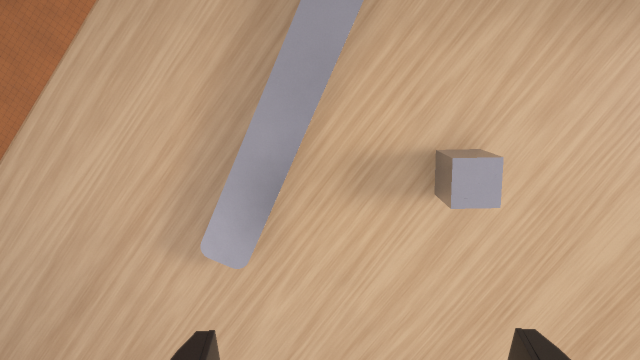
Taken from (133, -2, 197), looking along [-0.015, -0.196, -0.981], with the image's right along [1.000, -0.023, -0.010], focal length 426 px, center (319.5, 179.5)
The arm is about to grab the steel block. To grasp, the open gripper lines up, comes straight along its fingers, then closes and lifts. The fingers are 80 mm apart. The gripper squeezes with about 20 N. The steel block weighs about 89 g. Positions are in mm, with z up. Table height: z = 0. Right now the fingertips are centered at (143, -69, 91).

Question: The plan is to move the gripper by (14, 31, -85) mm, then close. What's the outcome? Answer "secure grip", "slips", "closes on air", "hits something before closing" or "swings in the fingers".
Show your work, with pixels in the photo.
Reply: Open fingertips: (290, 176) and (466, 174)
Their height above the table: 6 mm
Way in: a finger hits the steel block at (481, 207).
Answer: hits something before closing

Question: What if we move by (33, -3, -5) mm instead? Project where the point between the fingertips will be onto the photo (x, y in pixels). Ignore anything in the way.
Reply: (476, 341)

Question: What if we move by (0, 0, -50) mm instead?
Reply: (352, 271)
